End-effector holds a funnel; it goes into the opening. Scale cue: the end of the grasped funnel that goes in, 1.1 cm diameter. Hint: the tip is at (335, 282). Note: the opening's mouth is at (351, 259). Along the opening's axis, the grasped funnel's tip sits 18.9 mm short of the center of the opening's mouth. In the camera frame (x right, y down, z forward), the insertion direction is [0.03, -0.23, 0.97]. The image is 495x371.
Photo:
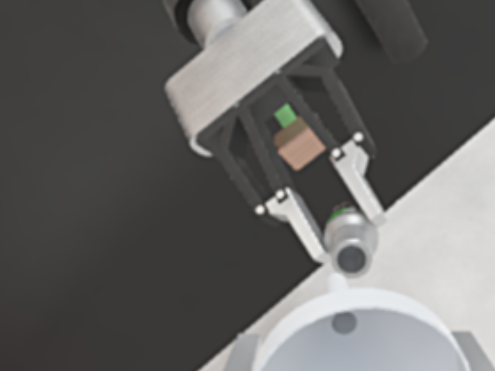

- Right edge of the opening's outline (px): (366, 260)
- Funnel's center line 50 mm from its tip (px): (349, 343)
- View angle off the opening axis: 18°
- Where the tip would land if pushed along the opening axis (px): (337, 268)

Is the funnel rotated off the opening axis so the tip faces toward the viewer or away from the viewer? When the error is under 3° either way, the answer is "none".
none

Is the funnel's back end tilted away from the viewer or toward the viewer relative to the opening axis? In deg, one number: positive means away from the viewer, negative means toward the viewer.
2

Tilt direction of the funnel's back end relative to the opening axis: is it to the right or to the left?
Right

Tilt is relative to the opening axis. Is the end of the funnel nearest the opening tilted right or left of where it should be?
left

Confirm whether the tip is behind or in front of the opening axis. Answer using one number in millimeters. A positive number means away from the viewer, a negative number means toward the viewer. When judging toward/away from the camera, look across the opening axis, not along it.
4.7

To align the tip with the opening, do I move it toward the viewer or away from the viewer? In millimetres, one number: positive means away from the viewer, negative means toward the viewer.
-4.7
